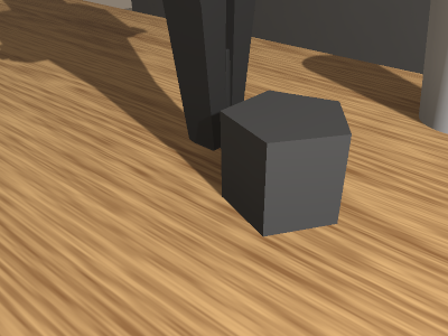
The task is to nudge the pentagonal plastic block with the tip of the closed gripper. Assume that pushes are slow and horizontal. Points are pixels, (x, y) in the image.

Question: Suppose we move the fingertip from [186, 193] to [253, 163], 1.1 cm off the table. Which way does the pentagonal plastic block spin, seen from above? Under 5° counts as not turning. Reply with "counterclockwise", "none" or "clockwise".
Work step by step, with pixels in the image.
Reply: In the image, it goes mostly right.
The center of mass is at [286, 159]. Projected to the push's height, it's at [284, 178].
The push's line passes above the center of mass.
Pushing right, above the center of mass, turns it clockwise.
Answer: clockwise
